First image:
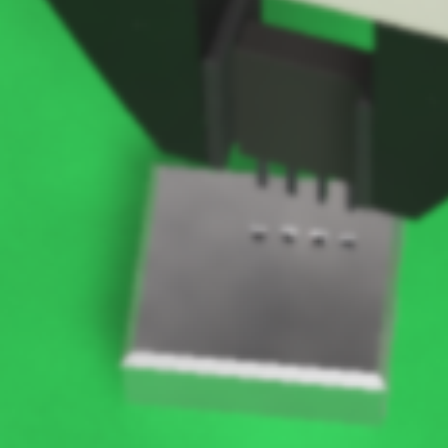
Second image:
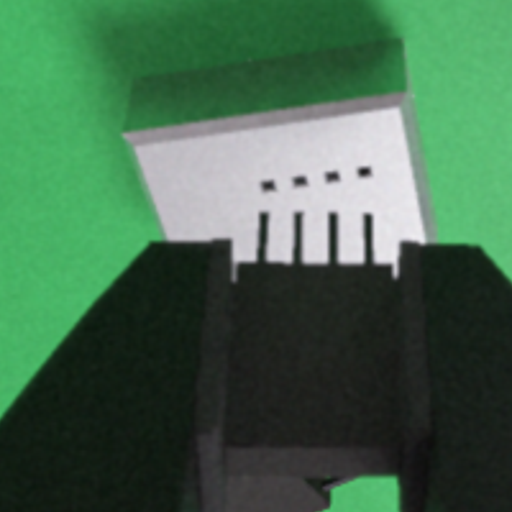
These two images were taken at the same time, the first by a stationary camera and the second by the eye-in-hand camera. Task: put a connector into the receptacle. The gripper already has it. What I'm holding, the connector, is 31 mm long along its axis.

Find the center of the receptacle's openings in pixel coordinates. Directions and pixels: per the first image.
(303,237)

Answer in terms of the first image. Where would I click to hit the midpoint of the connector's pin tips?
(307,195)

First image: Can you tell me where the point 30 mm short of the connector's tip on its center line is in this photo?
(306,52)

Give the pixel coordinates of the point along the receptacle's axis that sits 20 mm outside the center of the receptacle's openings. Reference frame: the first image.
(302,147)

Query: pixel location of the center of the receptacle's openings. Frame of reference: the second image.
(316,179)

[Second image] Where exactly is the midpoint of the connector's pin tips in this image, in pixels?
(316,215)

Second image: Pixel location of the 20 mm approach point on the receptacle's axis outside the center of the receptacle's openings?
(314,317)

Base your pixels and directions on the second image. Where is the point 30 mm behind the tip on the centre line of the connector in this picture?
(312,457)

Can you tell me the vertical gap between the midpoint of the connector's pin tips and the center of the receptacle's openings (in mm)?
7 mm

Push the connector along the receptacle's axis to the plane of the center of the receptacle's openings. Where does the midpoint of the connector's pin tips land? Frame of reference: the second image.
(316,169)

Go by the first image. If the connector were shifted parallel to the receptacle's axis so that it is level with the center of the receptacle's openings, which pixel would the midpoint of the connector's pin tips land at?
(307,227)

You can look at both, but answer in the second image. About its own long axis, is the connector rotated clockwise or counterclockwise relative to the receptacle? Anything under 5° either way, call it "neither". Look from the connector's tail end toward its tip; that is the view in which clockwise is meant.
clockwise

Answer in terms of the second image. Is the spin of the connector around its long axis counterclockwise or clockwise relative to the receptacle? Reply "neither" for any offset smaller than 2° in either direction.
clockwise

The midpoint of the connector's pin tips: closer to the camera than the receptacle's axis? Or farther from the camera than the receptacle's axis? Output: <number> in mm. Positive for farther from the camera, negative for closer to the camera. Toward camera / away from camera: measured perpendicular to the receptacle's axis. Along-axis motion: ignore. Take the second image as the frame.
-1

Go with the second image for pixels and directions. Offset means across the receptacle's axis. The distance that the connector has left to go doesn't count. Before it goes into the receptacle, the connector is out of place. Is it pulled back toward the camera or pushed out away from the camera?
Pulled back
